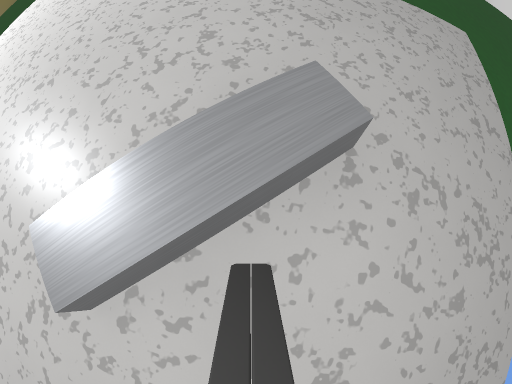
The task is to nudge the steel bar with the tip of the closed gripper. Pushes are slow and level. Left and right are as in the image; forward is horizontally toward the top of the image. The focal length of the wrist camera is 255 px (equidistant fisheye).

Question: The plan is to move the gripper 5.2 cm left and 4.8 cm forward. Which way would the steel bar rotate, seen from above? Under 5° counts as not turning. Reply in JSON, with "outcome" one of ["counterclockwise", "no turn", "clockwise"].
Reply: {"outcome": "clockwise"}

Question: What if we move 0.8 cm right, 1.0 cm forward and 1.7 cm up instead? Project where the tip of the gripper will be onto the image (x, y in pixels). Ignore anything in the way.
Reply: (279, 227)

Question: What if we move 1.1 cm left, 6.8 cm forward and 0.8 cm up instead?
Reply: (225, 86)

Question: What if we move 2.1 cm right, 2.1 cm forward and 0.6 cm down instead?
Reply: (306, 211)
